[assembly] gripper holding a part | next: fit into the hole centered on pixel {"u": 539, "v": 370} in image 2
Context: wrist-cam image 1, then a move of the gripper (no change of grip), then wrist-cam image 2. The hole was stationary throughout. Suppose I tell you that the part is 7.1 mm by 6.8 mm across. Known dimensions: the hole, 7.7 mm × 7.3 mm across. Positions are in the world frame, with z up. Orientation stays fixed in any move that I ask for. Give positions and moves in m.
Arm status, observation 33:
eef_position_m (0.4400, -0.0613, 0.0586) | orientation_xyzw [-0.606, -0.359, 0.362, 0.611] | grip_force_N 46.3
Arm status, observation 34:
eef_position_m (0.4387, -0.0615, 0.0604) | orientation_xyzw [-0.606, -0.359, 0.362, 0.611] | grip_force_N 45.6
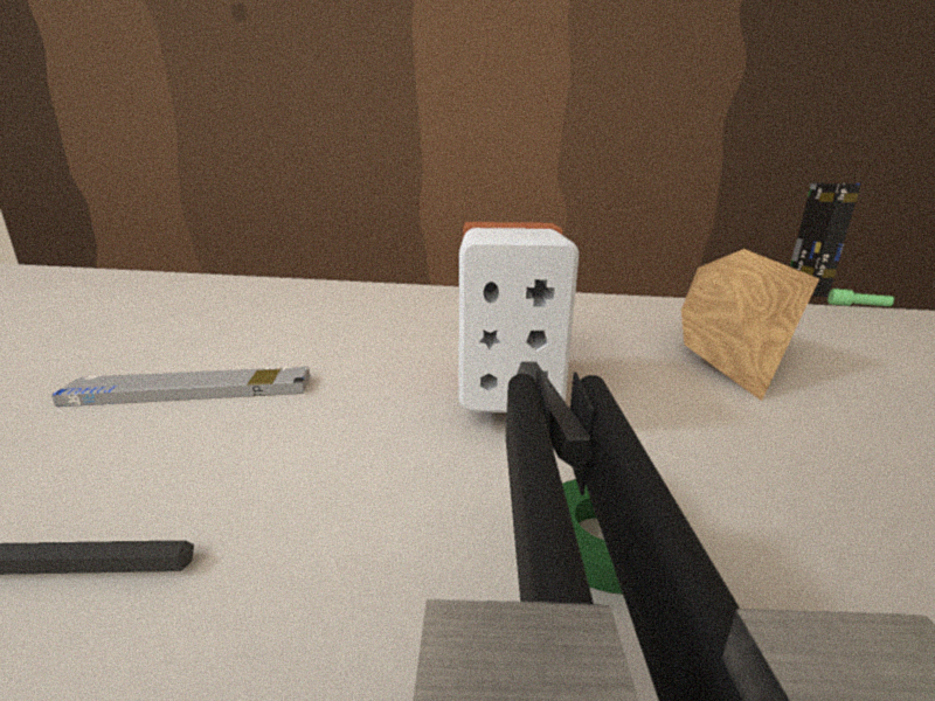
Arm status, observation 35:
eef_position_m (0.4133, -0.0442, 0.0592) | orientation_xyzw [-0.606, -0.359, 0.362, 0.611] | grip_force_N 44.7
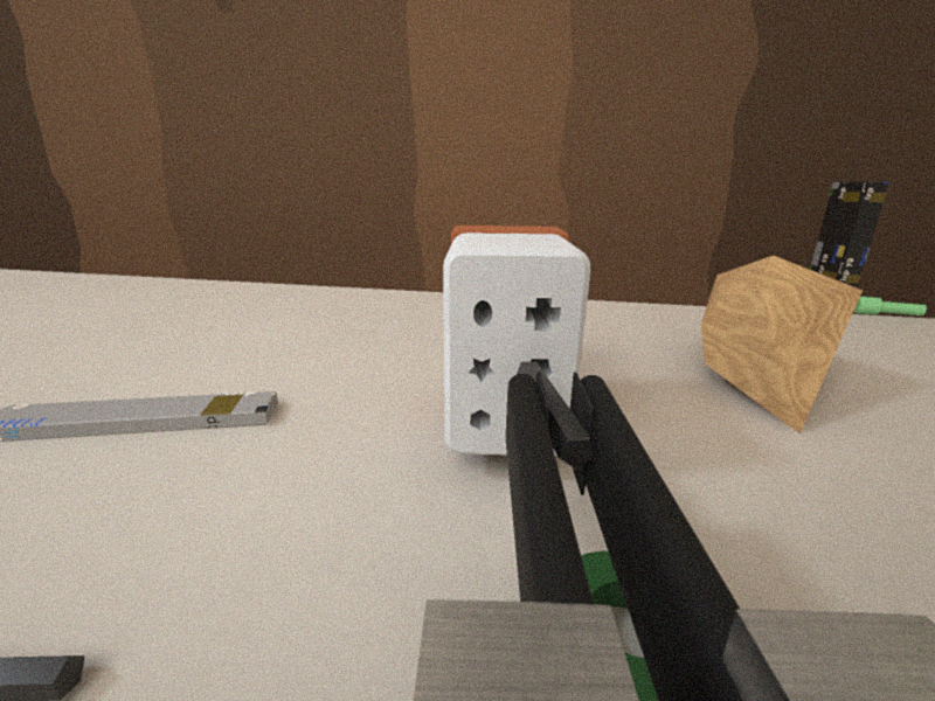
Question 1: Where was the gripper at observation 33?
(0.4400, -0.0613, 0.0586)
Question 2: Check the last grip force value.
44.7 N
